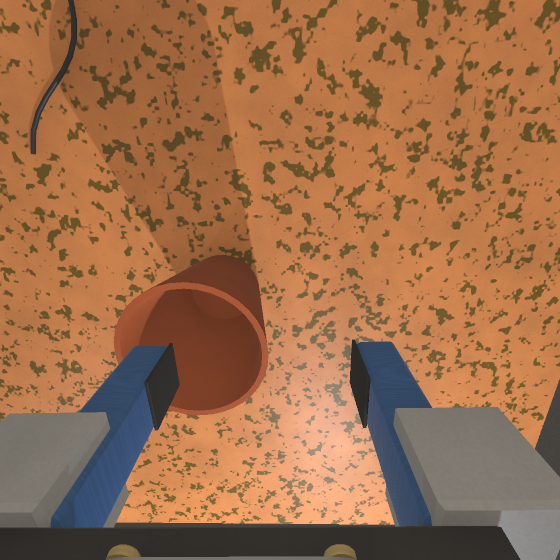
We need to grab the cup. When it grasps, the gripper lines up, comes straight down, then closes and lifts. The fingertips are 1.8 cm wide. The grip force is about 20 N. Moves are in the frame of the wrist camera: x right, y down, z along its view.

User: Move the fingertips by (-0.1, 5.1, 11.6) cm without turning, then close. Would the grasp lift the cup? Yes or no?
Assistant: No

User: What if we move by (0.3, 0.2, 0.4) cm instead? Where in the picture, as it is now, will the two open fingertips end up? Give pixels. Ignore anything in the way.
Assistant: (186, 367) and (355, 365)

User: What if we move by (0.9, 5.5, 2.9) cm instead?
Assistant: (216, 466) and (355, 465)
